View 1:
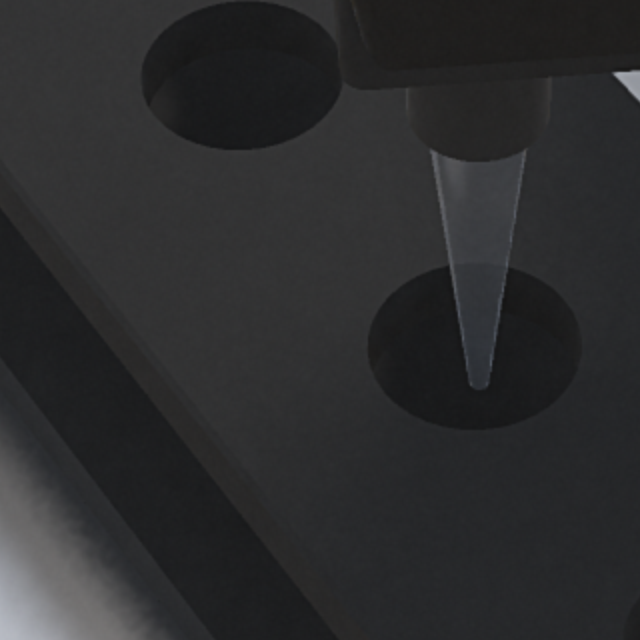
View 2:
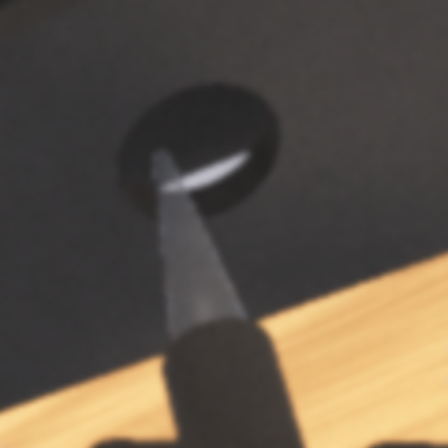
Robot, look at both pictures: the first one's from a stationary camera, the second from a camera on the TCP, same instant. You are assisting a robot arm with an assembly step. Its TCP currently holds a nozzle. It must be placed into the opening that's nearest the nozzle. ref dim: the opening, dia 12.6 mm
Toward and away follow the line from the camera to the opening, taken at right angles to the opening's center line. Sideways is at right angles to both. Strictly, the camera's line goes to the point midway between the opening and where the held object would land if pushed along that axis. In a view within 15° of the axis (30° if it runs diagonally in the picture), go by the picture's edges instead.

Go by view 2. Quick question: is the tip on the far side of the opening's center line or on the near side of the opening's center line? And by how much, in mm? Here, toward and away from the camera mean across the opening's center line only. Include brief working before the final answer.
View 2: tip at [161, 155], opening at [197, 155]
View 1: tip at [479, 382], opening at [474, 345]
Let g be the gap along the axis, d the offset away from view 2's camera, and s the offset to the right in view 2
s ≈ -2.6 mm
In view 2 it looks -1.0 mm out along the axis: 0.61 g + 0.79 d + 0.01 s = -1.0
In view 1 it looks 0.2 mm across the axis (right is positive): 0.85 d - 0.53 s = 0.2
Solving: g = 0.2 mm, d = -1.4 mm
Answer: near side, 1.4 mm
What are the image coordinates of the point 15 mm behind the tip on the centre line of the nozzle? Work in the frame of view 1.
[478, 213]
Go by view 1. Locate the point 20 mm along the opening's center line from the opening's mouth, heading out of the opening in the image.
[471, 115]
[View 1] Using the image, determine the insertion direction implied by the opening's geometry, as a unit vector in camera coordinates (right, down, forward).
[-0.01, 0.66, 0.75]
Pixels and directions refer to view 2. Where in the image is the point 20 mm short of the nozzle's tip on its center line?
[207, 325]
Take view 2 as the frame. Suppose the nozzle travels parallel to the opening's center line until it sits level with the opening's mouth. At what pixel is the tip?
[160, 154]
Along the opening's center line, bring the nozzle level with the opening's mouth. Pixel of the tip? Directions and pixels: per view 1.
[479, 384]
